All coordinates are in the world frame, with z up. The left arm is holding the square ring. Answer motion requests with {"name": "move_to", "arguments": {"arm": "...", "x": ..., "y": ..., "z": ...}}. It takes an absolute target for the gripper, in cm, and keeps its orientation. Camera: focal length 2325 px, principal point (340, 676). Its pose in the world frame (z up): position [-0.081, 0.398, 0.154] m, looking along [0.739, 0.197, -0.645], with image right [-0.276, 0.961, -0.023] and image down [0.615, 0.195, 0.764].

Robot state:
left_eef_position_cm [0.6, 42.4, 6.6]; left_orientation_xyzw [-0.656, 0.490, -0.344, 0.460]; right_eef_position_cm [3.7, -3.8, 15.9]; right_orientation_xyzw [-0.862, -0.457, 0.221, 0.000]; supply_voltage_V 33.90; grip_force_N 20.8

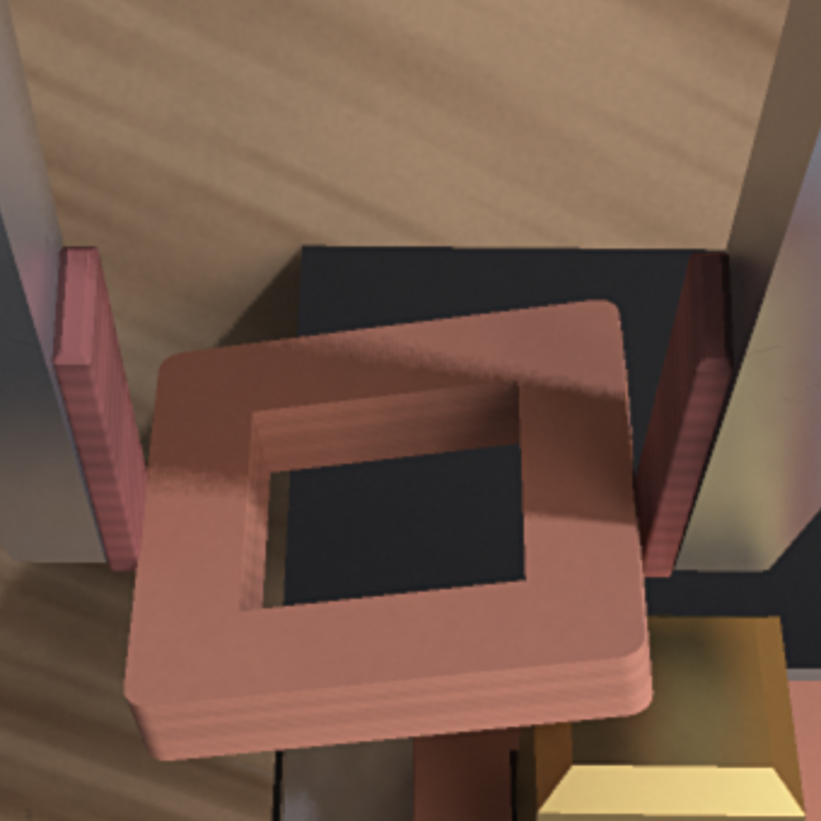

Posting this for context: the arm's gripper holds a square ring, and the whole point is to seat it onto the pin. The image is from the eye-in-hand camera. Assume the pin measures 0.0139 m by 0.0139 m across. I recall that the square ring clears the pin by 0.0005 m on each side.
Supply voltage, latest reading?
33.90 V
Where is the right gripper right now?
[3.7, -3.8, 15.9]
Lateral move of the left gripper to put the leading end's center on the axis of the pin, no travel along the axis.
{"name": "move_to", "arguments": {"arm": "left", "x": 0.2, "y": 43.8, "z": 7.3}}
